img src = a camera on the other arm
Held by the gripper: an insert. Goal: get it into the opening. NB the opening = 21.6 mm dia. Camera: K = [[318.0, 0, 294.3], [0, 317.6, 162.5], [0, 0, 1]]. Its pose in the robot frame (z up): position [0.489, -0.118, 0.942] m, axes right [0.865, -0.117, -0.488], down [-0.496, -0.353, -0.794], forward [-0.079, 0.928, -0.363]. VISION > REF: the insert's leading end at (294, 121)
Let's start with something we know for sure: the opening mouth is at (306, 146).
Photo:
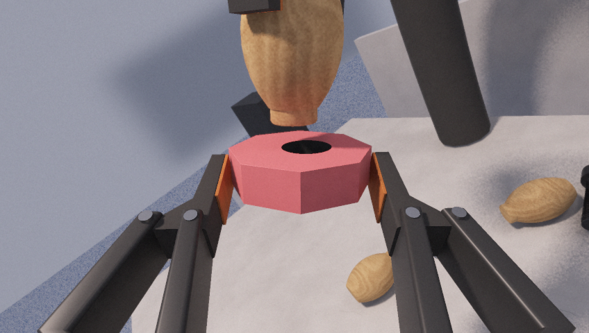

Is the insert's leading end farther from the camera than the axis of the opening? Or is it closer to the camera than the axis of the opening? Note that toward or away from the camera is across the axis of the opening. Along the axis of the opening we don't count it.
farther
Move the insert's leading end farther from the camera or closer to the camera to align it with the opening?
closer
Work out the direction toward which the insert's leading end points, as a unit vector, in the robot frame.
[-0.48, -0.03, -0.88]
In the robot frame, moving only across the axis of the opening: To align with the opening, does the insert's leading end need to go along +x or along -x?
+x
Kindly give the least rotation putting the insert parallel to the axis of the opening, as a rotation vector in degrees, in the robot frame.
[0, 0, 0]
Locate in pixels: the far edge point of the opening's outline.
(305, 140)
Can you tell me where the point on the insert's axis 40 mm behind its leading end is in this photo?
(292, 19)
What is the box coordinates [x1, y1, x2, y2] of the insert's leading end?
[271, 117, 316, 126]
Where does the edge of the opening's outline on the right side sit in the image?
(331, 146)
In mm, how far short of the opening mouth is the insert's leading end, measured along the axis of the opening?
10.2 mm
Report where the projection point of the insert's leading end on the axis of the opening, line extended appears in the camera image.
(306, 123)
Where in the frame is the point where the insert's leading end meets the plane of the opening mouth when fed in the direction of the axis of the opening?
(294, 144)
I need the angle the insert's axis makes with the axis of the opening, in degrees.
0°
